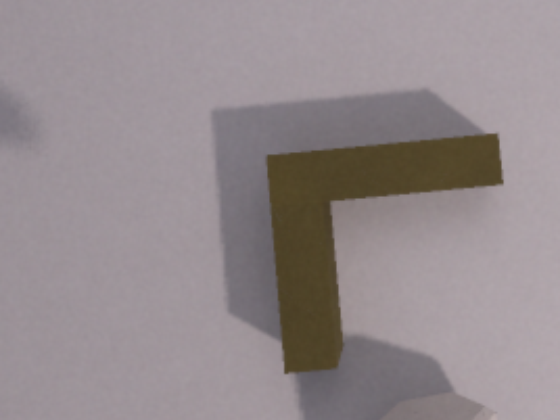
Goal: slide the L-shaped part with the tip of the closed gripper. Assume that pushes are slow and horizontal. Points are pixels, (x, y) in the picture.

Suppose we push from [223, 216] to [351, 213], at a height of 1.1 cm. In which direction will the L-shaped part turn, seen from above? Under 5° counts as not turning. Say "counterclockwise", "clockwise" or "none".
none
